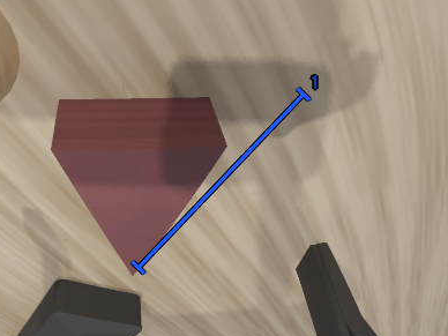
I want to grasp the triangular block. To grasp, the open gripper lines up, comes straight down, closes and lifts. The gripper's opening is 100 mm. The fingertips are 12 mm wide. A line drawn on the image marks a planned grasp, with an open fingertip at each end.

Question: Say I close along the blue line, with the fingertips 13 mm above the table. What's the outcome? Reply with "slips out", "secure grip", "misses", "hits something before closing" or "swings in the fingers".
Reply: misses
